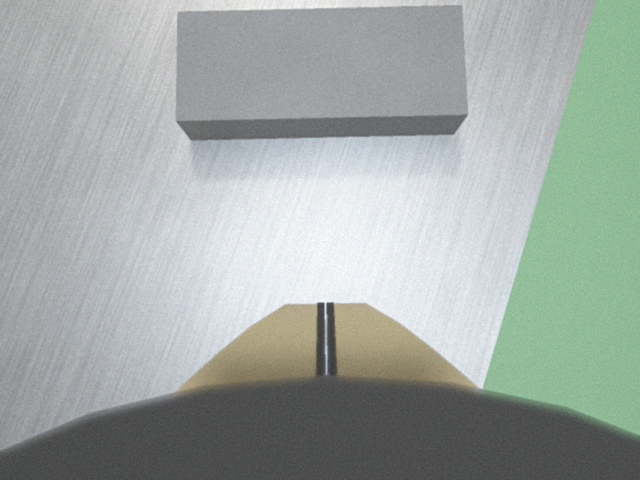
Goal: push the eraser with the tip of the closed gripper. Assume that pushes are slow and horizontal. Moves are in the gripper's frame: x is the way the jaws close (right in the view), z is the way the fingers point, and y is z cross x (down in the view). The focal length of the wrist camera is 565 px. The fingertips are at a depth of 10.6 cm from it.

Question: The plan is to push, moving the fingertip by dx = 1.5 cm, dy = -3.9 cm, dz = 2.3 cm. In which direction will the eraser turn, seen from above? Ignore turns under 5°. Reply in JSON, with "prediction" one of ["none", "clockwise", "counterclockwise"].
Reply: {"prediction": "counterclockwise"}
